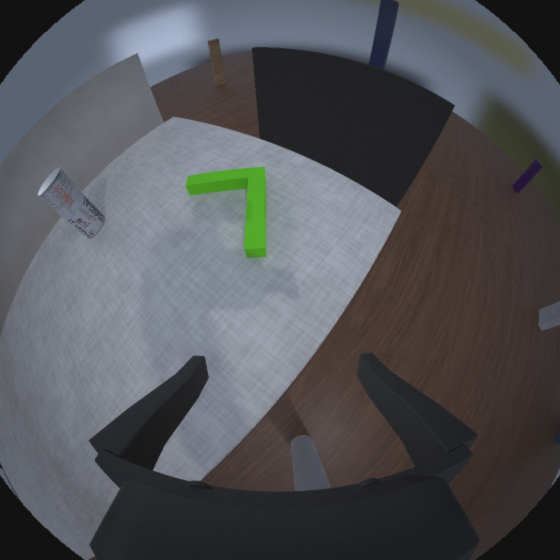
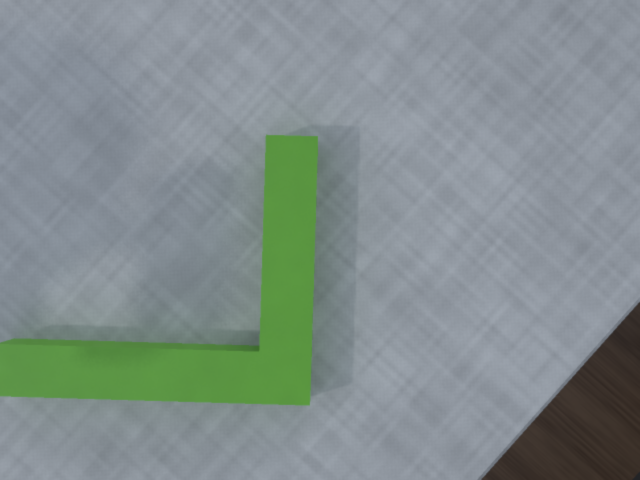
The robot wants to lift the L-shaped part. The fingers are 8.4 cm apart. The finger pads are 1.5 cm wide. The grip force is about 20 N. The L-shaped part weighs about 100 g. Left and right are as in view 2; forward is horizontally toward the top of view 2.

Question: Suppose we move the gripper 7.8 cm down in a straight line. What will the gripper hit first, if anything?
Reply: Nothing
